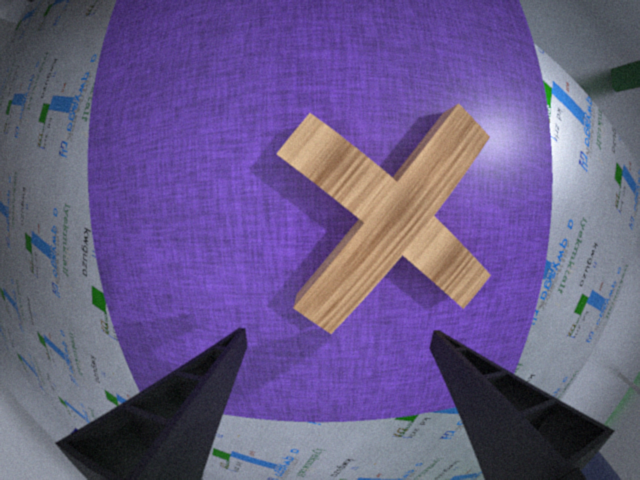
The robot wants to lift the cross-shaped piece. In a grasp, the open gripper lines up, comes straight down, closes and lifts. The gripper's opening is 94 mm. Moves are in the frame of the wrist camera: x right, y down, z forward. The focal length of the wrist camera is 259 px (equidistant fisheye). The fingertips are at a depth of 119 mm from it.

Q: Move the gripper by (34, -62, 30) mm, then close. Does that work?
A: Yes.

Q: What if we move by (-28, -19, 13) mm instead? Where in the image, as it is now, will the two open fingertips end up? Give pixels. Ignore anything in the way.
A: (203, 292) and (375, 300)
